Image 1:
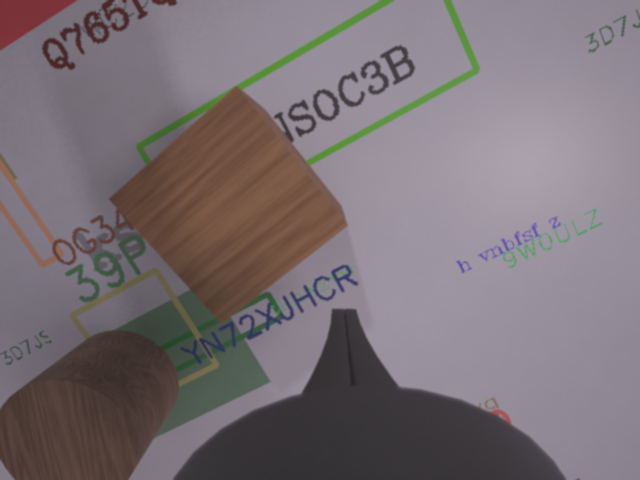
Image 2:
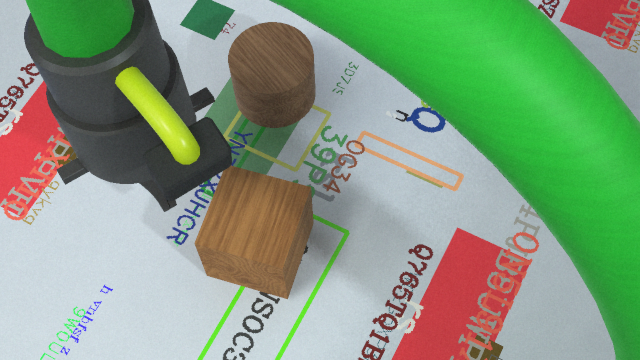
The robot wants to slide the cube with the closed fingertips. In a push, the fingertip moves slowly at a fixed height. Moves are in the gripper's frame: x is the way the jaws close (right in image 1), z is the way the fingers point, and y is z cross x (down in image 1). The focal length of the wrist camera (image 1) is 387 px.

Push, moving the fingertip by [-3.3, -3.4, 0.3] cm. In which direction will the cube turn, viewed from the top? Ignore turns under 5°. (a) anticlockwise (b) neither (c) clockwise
b
